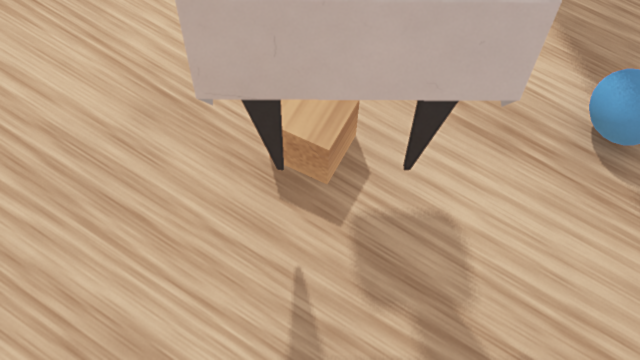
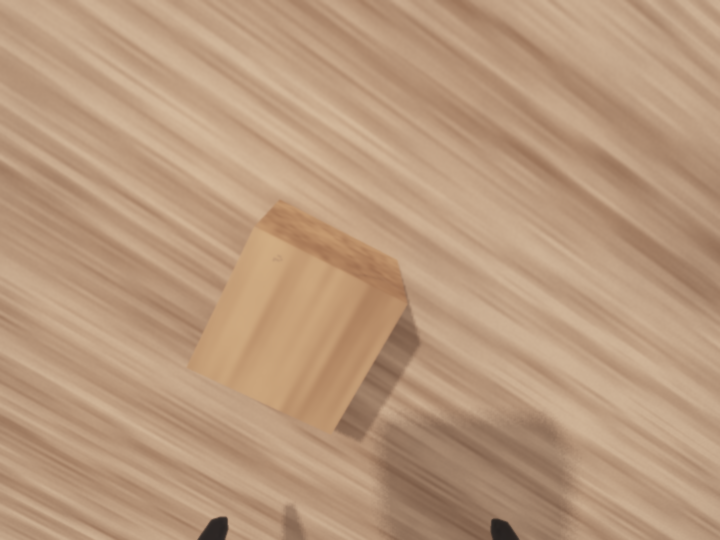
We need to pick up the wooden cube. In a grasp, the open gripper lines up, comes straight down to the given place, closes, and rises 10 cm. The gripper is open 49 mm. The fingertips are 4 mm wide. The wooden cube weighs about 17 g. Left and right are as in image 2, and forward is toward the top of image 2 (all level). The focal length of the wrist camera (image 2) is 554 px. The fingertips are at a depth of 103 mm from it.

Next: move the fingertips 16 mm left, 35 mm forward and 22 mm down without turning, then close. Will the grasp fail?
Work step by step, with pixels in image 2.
Open fingertips: (163, 303) and (399, 305)
Their height above the table: 17 mm
Way in: clear.
The fingers overlap it by 14 mm from their tips.
Width at the pads: 34 mm
Once gripped, the pads press on it about 25° from head-on.
Weight: about 17 g
Center of mass: (303, 308), 2 mm horizontally from the middle of where it's gripped
The pads can hold that.
Answer: No.
